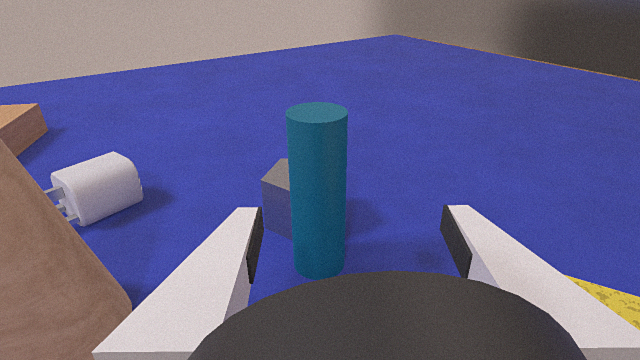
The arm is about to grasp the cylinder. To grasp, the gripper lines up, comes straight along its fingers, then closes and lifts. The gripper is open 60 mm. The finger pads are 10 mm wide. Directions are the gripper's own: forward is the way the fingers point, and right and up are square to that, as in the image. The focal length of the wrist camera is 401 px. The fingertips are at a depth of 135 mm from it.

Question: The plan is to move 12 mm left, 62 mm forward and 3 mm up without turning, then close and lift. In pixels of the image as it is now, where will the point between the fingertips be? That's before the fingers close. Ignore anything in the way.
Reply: (316, 138)

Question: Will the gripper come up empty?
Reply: Yes

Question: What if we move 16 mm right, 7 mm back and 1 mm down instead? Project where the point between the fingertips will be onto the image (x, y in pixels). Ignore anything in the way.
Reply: (402, 230)

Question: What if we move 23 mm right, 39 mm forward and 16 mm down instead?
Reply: (396, 196)
